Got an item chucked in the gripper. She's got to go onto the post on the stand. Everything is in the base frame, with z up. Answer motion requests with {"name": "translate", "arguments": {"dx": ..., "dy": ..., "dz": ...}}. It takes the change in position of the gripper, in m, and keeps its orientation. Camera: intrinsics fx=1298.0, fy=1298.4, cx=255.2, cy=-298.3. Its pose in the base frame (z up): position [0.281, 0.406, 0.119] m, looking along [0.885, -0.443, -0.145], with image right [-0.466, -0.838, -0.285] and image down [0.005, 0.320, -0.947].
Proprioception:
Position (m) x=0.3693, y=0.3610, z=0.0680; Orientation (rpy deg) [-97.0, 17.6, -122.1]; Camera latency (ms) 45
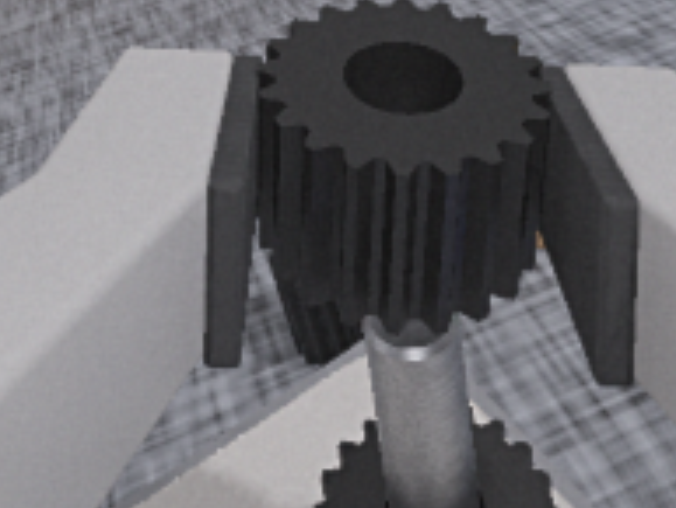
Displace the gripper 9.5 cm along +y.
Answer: {"name": "translate", "arguments": {"dx": 0.0000, "dy": 0.0950, "dz": 0.0000}}
